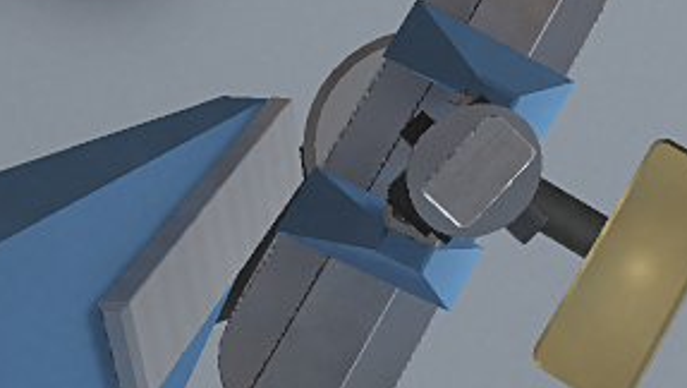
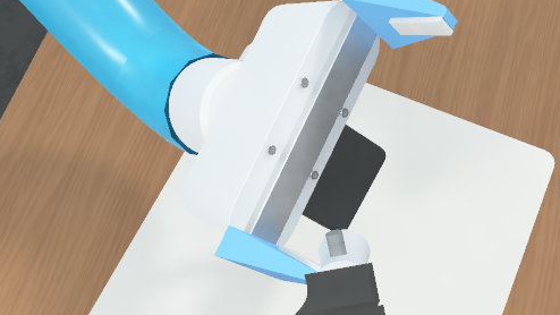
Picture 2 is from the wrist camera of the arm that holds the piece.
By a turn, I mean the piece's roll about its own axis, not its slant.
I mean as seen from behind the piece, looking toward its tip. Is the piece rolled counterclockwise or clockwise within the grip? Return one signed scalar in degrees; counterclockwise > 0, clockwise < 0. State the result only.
15
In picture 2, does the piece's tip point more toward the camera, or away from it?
Away
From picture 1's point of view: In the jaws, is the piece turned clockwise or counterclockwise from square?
Clockwise
